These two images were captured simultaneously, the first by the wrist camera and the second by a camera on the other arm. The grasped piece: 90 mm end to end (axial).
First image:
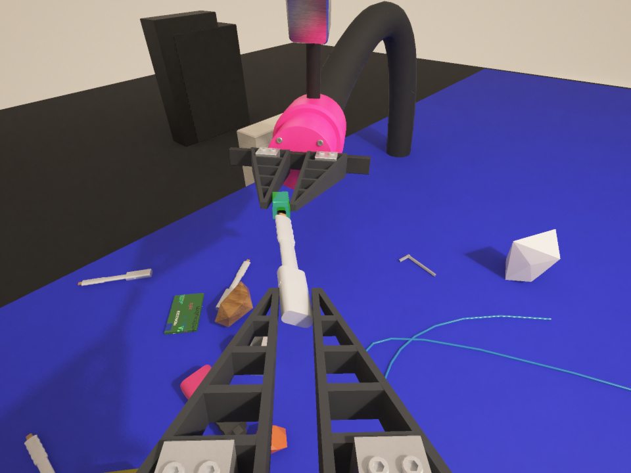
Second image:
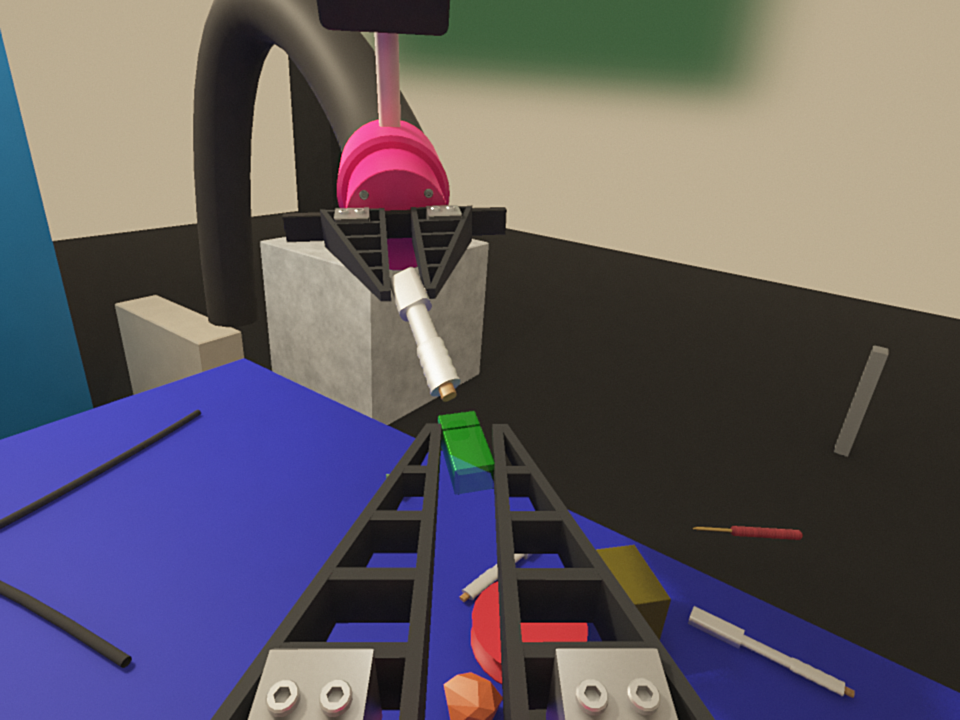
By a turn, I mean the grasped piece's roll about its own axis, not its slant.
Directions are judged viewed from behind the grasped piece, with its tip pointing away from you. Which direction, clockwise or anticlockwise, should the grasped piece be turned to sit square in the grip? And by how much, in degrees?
anticlockwise, 24.0°

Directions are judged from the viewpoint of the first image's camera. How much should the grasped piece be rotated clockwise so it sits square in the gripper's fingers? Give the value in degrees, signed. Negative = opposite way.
-24.0

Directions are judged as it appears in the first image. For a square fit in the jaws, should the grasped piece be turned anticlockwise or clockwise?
anticlockwise

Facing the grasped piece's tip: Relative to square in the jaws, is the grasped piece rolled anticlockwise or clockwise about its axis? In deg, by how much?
anticlockwise, 24.0°
